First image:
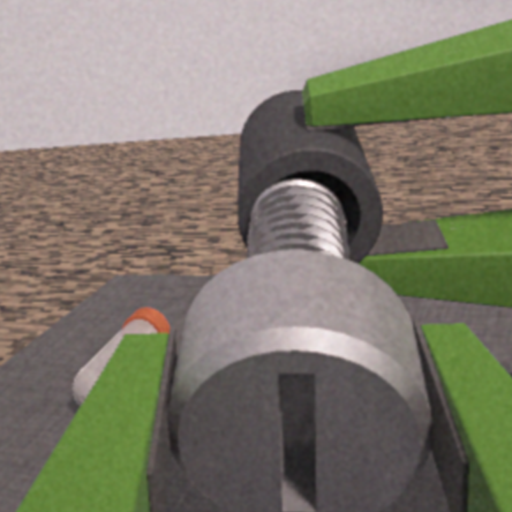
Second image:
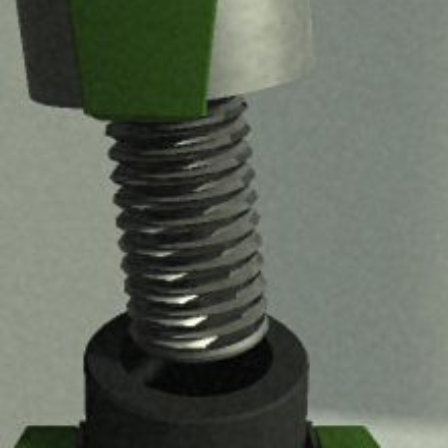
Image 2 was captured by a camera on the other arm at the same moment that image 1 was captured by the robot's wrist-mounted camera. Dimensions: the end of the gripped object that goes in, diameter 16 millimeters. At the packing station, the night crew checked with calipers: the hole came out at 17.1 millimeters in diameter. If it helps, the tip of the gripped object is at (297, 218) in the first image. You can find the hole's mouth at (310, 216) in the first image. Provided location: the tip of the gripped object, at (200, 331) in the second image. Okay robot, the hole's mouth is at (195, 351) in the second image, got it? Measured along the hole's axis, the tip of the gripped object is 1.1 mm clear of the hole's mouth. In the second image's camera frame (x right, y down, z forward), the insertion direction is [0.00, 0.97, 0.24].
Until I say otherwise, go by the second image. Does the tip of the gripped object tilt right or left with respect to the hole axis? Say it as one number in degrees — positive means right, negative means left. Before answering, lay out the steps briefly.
Tip at (200, 331)
20 mm back along its center line: (180, 160)
If it were straight, that would be at (202, 163)
The difference has a component of 21.4 px left
At about 9.27 px/mm, that's 21.4 / 9.27 = 2.3 mm
Its rear end leans asin(2.3 / 20) = 7° that way, so its tip points right
=> 7
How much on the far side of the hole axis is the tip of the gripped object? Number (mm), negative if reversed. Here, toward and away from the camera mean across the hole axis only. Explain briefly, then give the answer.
The second image: tip at (200, 331), hole at (195, 351)
The first image: tip at (297, 218), hole at (310, 216)
Let g be the gap along the axis, d the offset away from the second image's camera, and s the offset to the right in the second image
s ≈ 0.5 mm
In the second image it looks 2.1 mm out along the axis: 0.85 g + 0.52 d = 2.1
In the first image it looks -2.2 mm across the axis (right is positive): -0.99 d + 0.11 s = -2.2
Solving: g = 1.1 mm, d = 2.3 mm
=> 2.3
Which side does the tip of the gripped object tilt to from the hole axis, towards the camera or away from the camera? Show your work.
If it were straight, the gripped object would be seen about 60° from end-on
It's seen about 64° from end-on
Its rear end leans 64 - 60 = 4° away from the camera, so its tip points towards the camera
=> Towards
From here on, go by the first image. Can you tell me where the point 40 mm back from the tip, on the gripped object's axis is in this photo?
(297, 413)
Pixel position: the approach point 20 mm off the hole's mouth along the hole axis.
(321, 282)
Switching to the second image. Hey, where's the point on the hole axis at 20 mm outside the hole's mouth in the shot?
(197, 180)
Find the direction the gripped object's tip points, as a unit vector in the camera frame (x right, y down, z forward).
[0.11, 0.98, 0.17]
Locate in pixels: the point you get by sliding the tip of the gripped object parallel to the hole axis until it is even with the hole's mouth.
(200, 340)
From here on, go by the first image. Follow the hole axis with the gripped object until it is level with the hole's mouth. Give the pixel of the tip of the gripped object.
(296, 215)
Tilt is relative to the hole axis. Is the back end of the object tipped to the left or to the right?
left
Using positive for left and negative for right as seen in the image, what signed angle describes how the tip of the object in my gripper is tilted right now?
-4°
